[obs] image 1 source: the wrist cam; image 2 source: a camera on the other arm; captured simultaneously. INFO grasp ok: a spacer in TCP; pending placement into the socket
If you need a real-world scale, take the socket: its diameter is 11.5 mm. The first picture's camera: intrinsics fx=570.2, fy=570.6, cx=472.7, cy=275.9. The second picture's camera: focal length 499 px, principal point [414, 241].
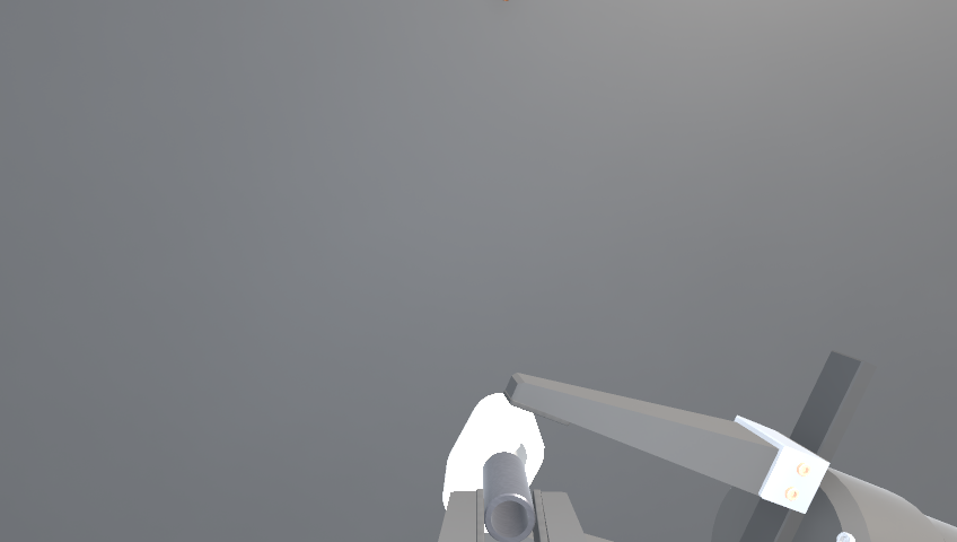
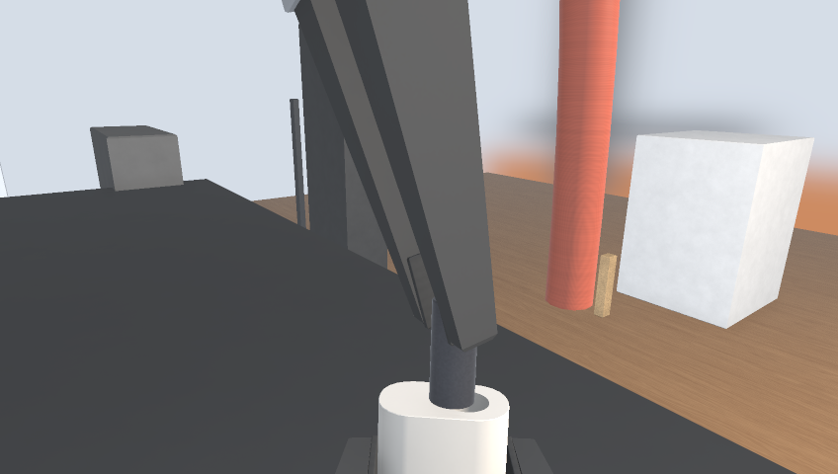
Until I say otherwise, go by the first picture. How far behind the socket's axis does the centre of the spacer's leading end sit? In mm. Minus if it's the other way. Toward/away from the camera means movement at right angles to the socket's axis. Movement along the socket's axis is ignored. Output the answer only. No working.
3.7
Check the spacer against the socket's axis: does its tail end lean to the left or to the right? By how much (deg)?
0 degrees
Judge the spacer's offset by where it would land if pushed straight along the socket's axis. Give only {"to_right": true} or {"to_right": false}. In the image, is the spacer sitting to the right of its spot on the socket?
{"to_right": false}
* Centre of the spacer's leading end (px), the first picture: [503, 472]
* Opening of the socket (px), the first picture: [504, 456]
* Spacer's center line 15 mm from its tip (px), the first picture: [507, 498]
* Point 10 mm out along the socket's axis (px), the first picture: [506, 472]
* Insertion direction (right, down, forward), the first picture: [0.00, -0.05, 1.00]
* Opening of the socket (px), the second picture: [465, 401]
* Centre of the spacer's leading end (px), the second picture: [451, 398]
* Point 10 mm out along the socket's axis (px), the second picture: [467, 362]
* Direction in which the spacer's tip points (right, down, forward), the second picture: [-0.03, 0.99, 0.14]
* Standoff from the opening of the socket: 1.2 mm
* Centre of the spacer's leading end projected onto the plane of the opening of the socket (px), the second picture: [451, 403]
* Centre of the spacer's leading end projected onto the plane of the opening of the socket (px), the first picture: [503, 471]
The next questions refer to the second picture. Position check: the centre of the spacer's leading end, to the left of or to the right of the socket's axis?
Left
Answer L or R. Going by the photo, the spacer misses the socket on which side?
L
